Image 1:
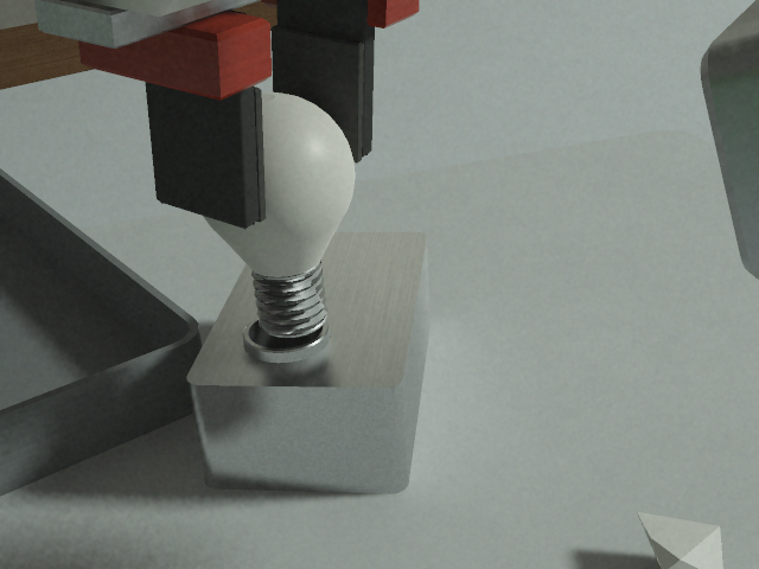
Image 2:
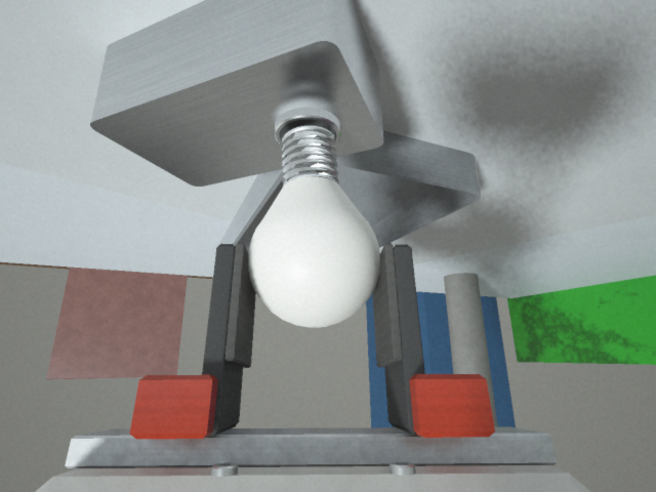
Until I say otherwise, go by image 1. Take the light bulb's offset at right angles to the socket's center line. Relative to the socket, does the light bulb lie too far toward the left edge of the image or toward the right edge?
It lies too far toward the right edge.

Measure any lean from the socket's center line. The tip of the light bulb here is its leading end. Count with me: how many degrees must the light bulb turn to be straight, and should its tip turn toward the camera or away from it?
3 degrees, toward the camera.

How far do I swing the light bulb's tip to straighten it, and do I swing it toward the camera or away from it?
3°, toward the camera

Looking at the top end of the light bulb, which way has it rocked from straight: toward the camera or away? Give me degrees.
Toward the camera, 3°

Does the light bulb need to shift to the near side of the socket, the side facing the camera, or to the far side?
far

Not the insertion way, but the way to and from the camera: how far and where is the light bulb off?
2 mm too close to the camera
